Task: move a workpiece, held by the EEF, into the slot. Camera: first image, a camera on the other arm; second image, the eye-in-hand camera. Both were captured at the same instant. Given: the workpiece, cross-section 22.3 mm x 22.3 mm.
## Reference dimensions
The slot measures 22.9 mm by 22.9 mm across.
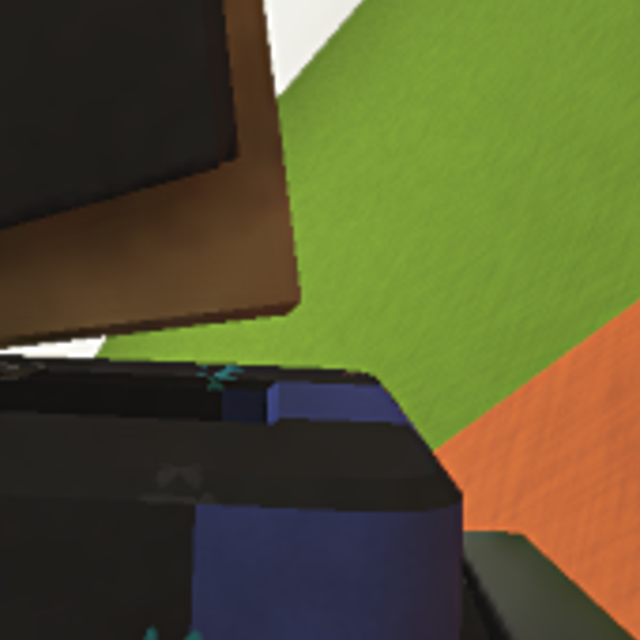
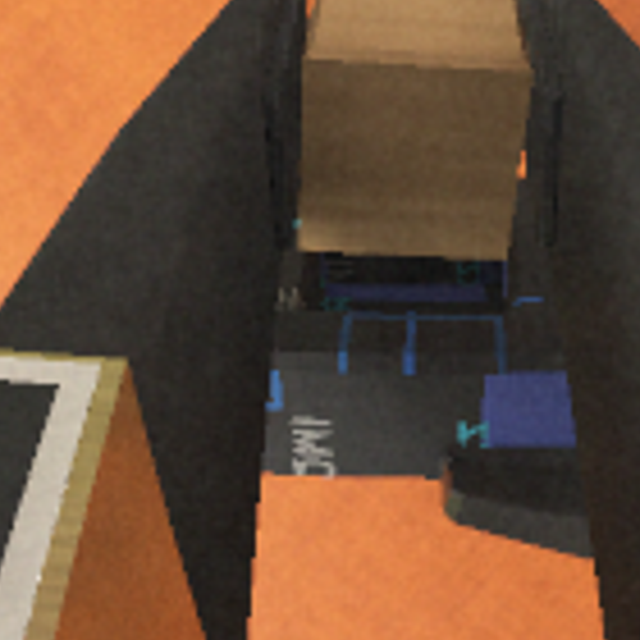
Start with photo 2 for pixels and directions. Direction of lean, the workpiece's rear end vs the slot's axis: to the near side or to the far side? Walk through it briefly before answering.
If it were straight, the workpiece would be seen about 62° from end-on
It's seen about 53° from end-on
Its rear end leans 62 - 53 = 9° to the near side, so its leading end points to the far side
Answer: near side
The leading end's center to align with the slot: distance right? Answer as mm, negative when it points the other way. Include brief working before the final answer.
Leading end at (403, 200), slot at (410, 254)
Gap along the axis ≈ 6.1 mm
Pushed straight in, it lands at (404, 244)
Its miss has a component of 6.7 px left
Scale that way ≈ 8.53 px/mm
Offset = 6.7 / 8.53 = 0.8 mm
Answer: 0.8
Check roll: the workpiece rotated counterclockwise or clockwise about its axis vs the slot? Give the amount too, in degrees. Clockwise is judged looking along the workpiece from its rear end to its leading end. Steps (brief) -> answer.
Across its leading end, its midline runs from (315, 194) to (490, 204)
Matched to the slot, that would run from (316, 193) to (490, 206)
So it's rolled about 2° counterclockwise
Answer: 2° counterclockwise
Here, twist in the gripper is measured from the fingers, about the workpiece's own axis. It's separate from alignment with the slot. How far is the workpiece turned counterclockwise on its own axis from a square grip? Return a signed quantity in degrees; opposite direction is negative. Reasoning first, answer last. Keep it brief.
Across its leading end, its midline runs from (315, 194) to (490, 204)
Square in the fingers, that would run from (315, 195) to (490, 204)
So it's rolled about 0°
Answer: 0
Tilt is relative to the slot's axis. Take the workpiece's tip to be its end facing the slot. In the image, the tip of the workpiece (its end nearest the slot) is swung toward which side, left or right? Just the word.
left
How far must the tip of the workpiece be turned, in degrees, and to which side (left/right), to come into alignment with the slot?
4 degrees, right
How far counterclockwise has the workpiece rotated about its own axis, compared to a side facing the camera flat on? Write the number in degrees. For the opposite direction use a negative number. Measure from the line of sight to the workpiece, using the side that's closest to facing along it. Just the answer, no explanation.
2
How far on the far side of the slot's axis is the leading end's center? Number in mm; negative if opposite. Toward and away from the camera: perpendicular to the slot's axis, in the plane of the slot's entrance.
2.3
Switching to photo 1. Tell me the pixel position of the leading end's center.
(149, 311)
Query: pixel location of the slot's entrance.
(114, 392)
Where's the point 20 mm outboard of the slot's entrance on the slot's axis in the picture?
(125, 127)
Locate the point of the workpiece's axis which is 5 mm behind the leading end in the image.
(140, 246)
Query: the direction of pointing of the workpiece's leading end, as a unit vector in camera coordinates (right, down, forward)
[0.12, 0.99, 0.01]
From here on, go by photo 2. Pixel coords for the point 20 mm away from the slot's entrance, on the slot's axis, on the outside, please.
(408, 97)
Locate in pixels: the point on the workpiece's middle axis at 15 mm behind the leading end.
(411, 91)
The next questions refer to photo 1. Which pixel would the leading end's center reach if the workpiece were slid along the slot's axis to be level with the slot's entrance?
(145, 392)
